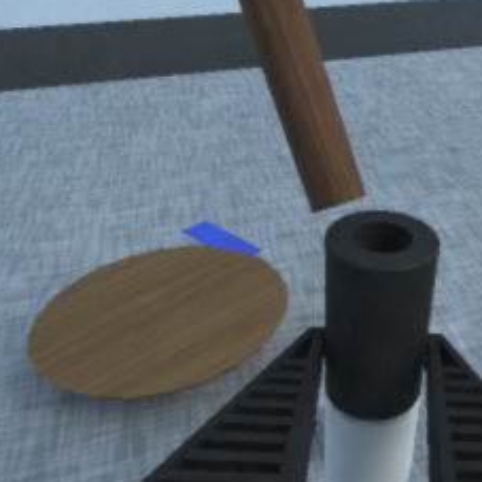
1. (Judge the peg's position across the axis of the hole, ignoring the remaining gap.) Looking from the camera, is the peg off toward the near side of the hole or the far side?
Far side
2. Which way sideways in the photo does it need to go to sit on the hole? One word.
right
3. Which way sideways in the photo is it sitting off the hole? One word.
left
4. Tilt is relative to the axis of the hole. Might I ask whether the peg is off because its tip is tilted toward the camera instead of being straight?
Yes
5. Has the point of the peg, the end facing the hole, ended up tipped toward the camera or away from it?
Toward the camera
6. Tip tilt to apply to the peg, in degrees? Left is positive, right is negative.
+21°
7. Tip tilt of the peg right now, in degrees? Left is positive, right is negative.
-21°
